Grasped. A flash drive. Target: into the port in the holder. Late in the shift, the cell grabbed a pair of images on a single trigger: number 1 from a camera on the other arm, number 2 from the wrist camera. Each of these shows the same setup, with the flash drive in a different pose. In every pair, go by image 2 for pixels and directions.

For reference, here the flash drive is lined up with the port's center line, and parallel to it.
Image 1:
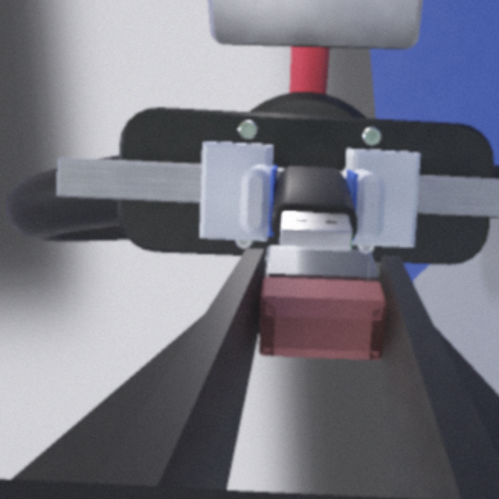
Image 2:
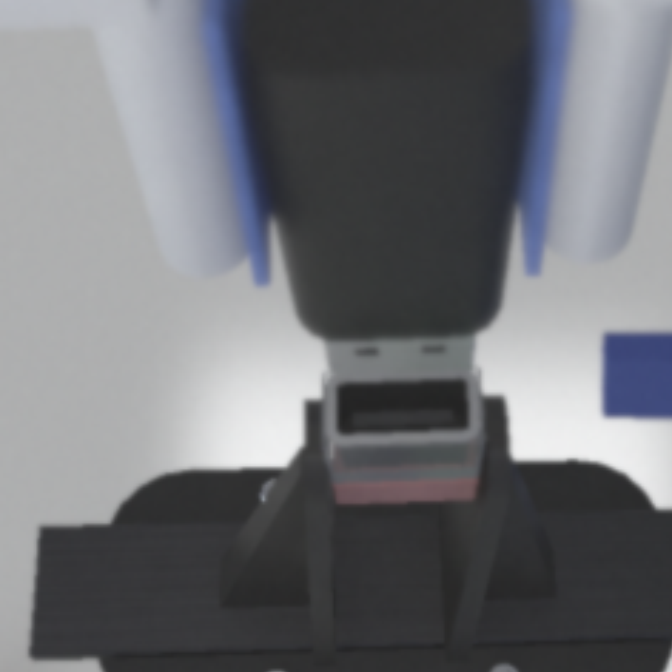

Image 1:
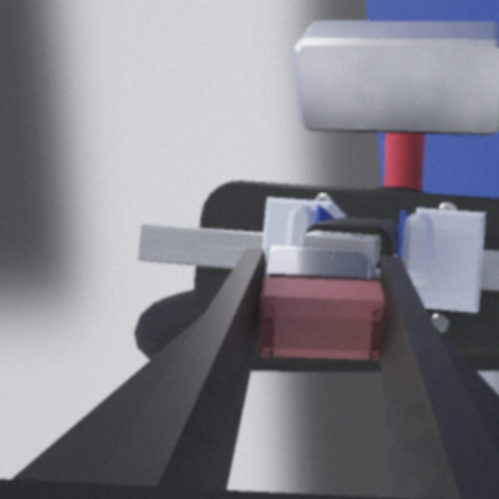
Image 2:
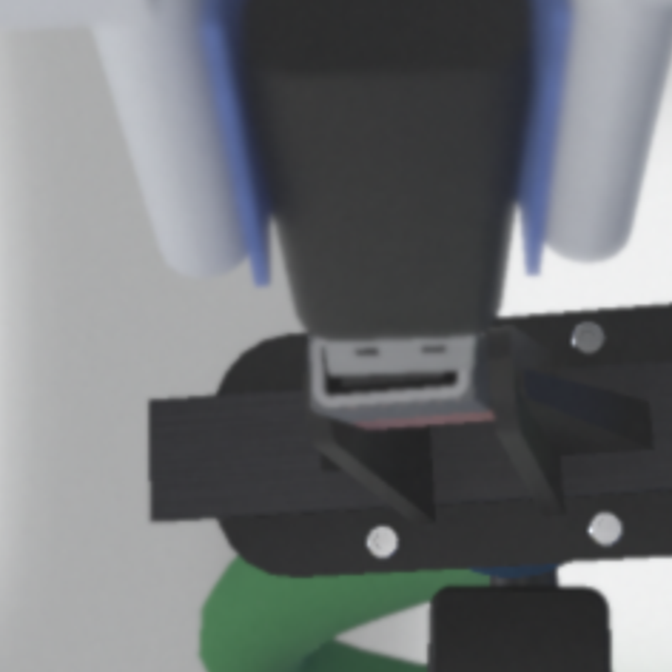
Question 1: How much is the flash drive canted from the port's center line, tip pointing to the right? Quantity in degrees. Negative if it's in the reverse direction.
-10
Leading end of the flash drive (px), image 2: (400, 347)

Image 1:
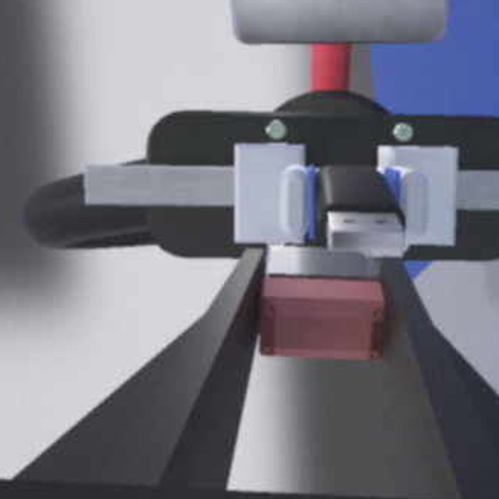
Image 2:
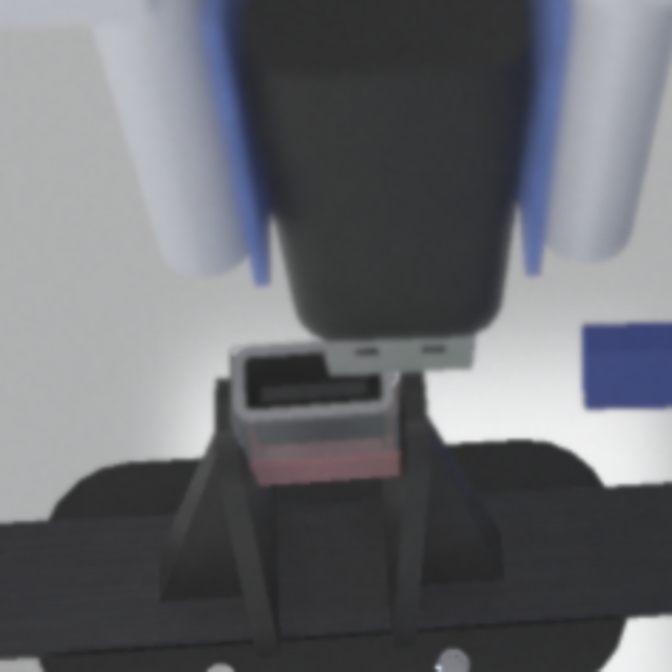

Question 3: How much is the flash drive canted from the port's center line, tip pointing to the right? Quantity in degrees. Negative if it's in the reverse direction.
0

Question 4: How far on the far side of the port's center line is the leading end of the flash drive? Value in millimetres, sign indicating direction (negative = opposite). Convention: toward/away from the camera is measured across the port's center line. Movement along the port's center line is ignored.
-2.2
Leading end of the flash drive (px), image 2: (400, 347)

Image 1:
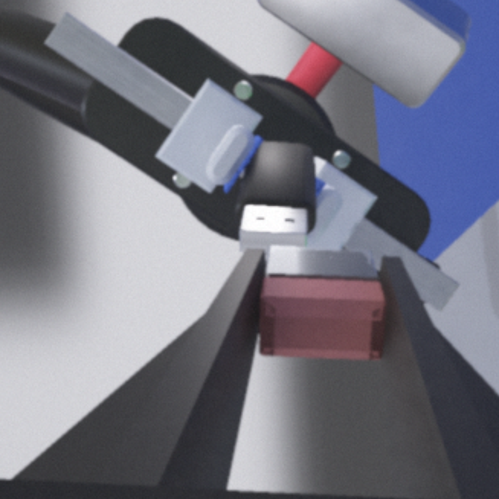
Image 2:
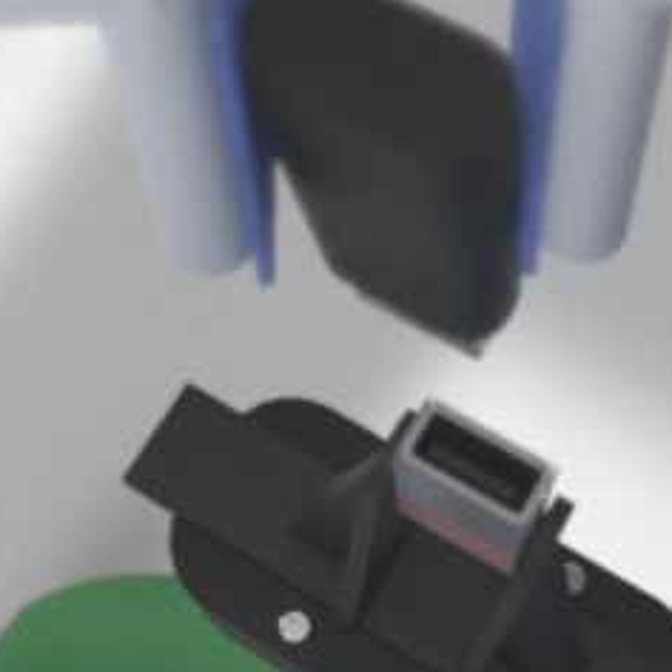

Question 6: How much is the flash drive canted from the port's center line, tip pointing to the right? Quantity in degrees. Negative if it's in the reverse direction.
3

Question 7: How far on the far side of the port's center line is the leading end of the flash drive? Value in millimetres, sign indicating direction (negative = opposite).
6.0
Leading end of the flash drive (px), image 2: (429, 306)
